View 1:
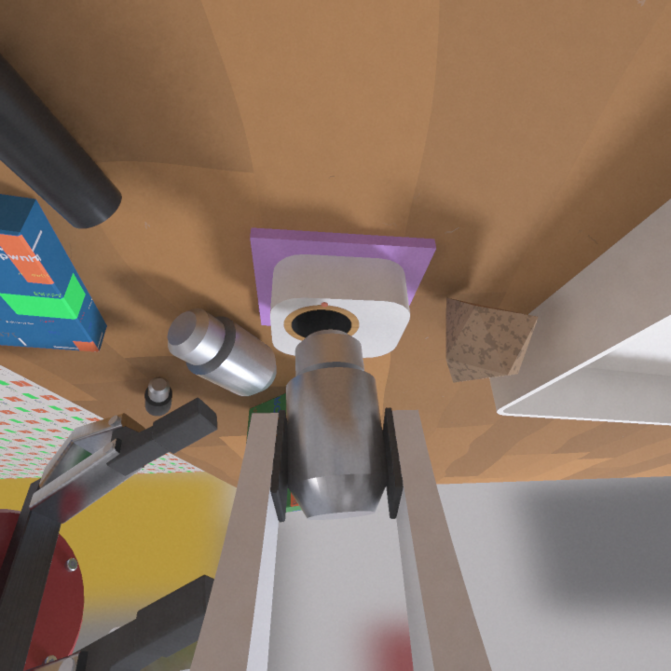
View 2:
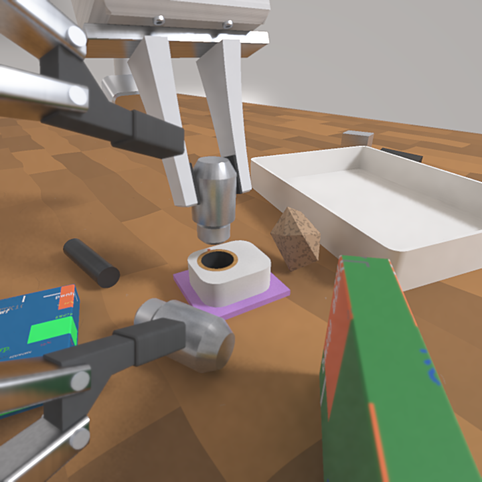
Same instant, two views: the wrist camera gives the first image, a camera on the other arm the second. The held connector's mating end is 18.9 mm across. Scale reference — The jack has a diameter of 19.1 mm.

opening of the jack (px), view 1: (321, 325)
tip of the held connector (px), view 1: (327, 341)
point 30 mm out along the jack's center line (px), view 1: (321, 418)
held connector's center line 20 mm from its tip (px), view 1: (332, 407)
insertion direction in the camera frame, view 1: [-0.03, -0.88, 0.48]
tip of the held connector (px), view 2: (213, 239)
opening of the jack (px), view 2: (217, 259)
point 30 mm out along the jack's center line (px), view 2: (215, 212)
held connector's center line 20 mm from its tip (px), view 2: (213, 207)
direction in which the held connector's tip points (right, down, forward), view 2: [-0.04, 0.89, 0.46]
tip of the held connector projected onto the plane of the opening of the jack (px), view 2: (214, 253)
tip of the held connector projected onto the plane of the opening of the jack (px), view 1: (327, 313)
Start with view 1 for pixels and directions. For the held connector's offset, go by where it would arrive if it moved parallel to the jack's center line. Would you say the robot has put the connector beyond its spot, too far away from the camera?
No
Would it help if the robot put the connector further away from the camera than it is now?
Yes
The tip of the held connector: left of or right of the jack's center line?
right
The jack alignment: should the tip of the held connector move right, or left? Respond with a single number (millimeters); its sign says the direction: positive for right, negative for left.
-1.8
